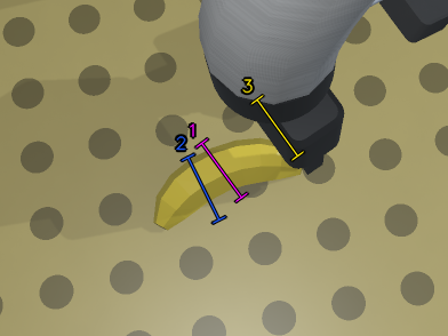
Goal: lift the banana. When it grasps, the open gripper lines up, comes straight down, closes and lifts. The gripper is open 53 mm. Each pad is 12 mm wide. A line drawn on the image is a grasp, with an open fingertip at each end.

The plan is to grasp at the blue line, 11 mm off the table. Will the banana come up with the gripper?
Yes
